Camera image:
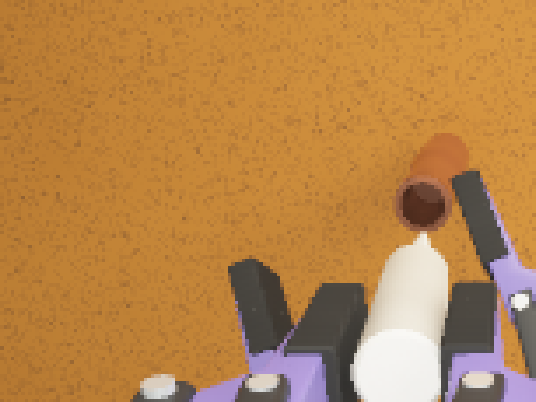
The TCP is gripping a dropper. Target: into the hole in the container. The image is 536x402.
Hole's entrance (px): (423, 204)
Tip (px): (423, 236)
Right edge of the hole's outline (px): (445, 204)
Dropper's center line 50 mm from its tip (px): (416, 276)
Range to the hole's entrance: 27.4 cm
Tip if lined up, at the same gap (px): (420, 210)
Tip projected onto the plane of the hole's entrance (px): (425, 229)

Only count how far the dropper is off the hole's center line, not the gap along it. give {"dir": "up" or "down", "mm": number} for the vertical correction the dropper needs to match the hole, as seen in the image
{"dir": "up", "mm": 8}

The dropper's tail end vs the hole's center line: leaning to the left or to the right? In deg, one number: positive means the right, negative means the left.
+2

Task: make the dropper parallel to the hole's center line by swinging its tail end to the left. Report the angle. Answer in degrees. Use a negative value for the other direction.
+2
